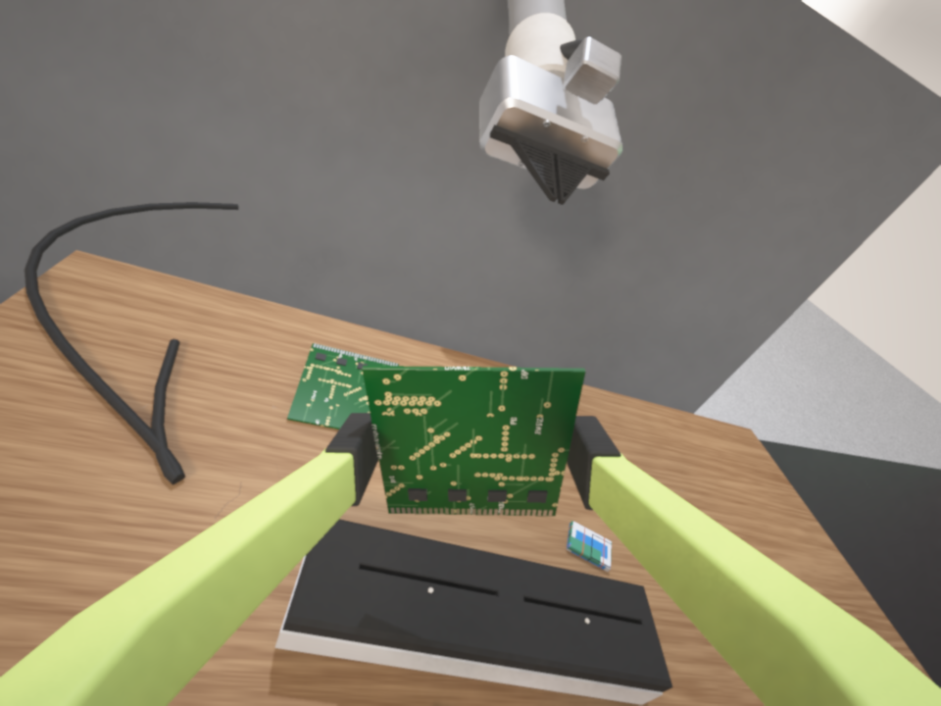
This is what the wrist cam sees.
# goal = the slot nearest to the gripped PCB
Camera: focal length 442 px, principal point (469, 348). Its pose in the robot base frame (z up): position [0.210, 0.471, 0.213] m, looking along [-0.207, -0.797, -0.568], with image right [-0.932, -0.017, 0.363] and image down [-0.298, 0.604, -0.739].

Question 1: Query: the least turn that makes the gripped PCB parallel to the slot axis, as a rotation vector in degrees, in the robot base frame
[0, -21, 0]

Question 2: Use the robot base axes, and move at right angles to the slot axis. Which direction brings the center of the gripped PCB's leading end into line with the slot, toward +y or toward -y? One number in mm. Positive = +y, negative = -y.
3.5

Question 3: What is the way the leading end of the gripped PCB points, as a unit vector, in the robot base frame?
[-0.36, 0.00, -0.93]

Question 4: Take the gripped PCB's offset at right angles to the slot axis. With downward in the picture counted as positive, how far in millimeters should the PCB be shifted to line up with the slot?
+3.5 mm

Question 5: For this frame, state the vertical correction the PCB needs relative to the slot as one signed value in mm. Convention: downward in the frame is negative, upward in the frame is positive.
-3.5 mm

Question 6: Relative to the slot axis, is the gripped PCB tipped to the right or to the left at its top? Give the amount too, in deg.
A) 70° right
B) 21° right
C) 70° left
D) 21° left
D

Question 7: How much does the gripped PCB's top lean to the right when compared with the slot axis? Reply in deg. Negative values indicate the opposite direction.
-21

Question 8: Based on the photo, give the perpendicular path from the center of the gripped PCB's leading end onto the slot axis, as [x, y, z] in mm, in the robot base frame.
[-0.3, 3.5, 0.0]

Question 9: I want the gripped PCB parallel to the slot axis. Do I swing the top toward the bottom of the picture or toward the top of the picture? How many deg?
1° down

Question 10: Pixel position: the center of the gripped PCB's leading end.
(471, 513)

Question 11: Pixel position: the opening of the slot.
(431, 580)

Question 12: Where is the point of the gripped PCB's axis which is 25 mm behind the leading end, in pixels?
(472, 470)

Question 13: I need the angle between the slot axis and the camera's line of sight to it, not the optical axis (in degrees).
29

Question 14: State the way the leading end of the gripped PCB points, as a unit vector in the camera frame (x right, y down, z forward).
[0.00, 0.80, 0.60]

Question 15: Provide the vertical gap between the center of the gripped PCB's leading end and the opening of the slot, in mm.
47.8

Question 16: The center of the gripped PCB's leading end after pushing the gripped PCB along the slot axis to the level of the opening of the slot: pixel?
(431, 571)
